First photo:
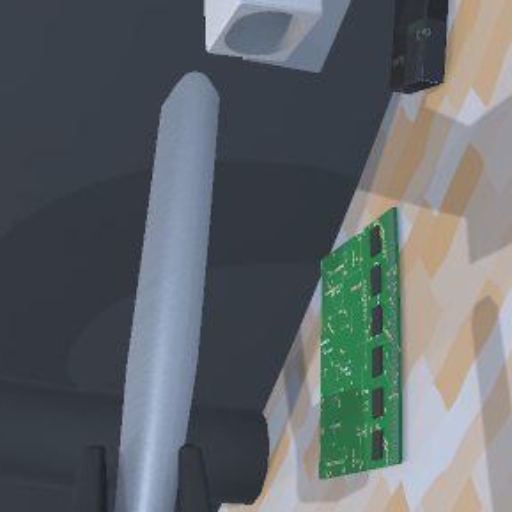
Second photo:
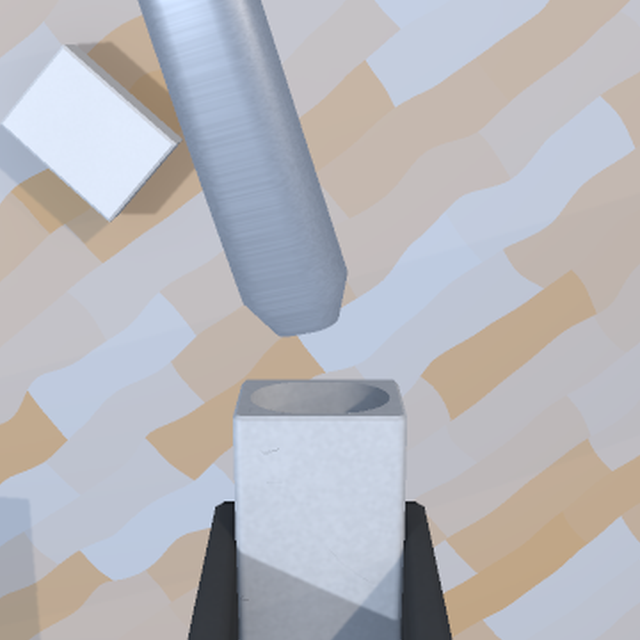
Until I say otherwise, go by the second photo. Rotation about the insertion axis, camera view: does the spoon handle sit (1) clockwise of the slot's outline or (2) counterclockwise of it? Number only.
1

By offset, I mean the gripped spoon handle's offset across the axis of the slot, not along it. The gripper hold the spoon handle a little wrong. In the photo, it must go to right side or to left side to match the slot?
Right side

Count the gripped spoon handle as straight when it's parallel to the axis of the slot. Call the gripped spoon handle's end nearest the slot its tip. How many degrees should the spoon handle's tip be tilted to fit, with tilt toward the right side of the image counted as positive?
-17°

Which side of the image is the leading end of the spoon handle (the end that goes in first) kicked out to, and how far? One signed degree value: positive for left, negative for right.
-17°

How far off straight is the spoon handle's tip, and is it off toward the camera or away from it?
11°, away from the camera

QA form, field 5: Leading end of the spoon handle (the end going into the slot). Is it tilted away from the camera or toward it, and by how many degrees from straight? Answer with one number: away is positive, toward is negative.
11°

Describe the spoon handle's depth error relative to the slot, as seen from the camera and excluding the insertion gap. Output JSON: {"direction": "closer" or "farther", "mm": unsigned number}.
{"direction": "closer", "mm": 12.4}

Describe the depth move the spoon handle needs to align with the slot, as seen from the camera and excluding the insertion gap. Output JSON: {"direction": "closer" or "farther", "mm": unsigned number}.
{"direction": "farther", "mm": 12.4}
